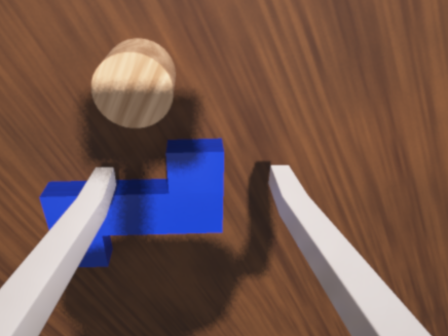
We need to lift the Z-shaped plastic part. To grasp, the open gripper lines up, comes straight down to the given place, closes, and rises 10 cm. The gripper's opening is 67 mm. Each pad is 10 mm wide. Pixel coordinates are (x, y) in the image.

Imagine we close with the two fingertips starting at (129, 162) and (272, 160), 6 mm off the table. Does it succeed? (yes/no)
yes
